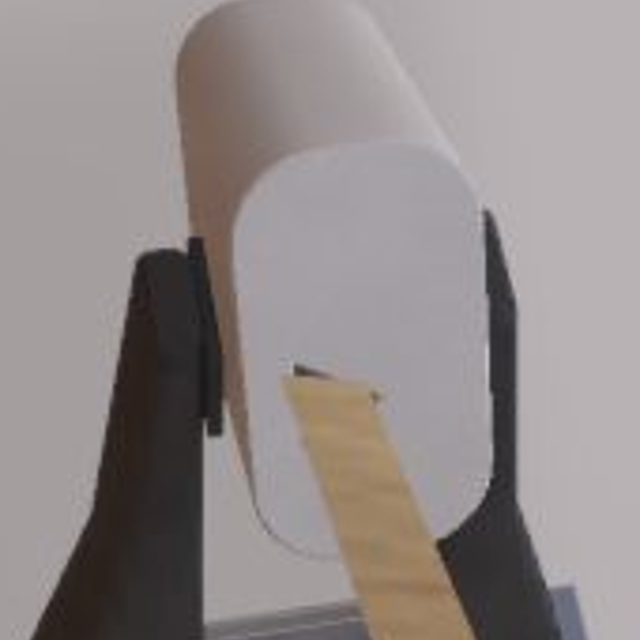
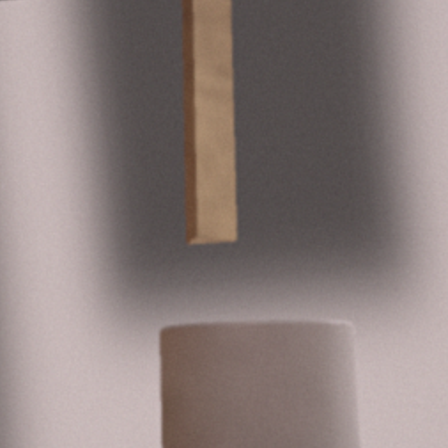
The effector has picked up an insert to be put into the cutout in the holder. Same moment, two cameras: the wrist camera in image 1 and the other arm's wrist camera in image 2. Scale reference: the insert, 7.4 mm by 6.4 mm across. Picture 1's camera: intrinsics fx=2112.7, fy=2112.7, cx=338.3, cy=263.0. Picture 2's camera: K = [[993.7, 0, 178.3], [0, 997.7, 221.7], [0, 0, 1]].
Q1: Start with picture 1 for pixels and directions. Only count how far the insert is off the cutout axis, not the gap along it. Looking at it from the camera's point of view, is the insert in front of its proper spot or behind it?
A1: front
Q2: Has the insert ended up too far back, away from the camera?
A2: No
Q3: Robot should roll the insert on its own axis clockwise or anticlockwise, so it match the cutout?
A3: clockwise
